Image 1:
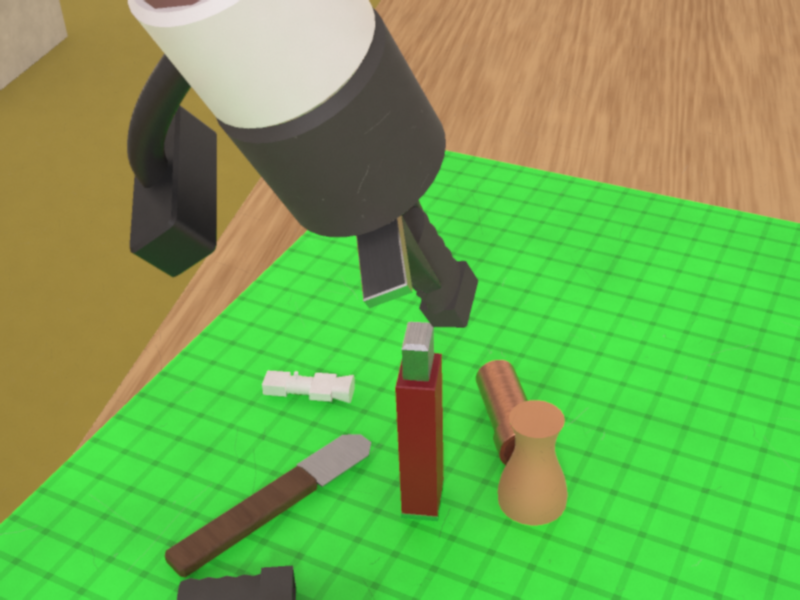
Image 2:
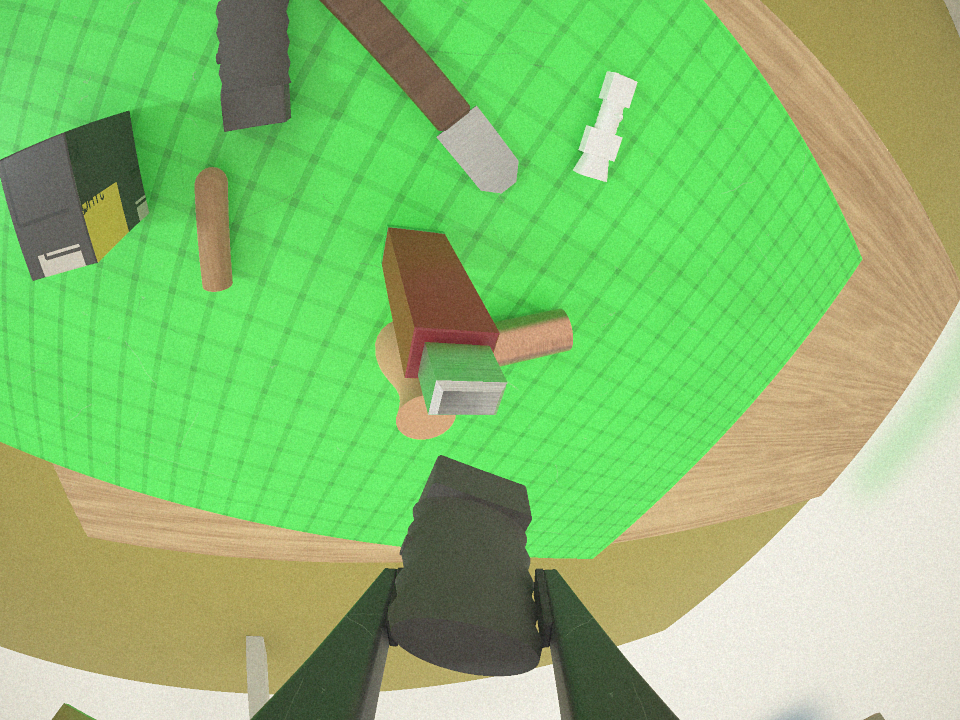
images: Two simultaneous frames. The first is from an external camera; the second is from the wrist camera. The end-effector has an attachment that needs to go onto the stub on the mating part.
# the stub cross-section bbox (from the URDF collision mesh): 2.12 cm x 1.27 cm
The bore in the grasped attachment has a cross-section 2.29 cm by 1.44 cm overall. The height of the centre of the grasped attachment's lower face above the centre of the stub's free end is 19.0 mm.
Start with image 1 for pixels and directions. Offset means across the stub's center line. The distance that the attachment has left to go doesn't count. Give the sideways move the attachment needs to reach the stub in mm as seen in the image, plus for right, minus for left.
-18.2 mm
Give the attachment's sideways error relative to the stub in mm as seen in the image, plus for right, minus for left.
+18.2 mm
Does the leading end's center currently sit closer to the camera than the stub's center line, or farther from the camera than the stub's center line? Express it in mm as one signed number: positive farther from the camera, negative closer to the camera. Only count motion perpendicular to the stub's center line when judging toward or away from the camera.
-2.3
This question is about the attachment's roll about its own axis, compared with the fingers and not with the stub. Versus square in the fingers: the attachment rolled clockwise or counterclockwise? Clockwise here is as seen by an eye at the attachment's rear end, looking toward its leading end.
Clockwise
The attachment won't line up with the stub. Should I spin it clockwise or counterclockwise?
Spin it 11° counterclockwise.
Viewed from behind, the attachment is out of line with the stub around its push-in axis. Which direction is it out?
Clockwise
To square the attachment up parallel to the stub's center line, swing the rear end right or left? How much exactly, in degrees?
Right, 22°
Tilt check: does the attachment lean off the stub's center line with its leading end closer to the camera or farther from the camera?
Farther
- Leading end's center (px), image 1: [455, 303]
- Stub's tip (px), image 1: [417, 333]
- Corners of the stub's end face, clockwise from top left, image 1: [411, 321], [429, 322], [424, 344], [406, 343]
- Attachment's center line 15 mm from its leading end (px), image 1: [443, 286]
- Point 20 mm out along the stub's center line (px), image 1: [416, 299]
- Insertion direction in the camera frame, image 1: [0.04, 0.80, 0.59]
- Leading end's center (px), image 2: [471, 496]
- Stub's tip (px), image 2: [469, 403]
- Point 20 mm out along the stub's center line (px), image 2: [488, 454]
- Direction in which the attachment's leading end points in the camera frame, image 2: [0.00, -0.24, 0.97]
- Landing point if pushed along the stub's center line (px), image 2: [456, 447]
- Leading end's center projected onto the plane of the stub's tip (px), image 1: [455, 335]
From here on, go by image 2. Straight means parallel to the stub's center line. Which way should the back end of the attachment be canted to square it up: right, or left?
It should be canted right.
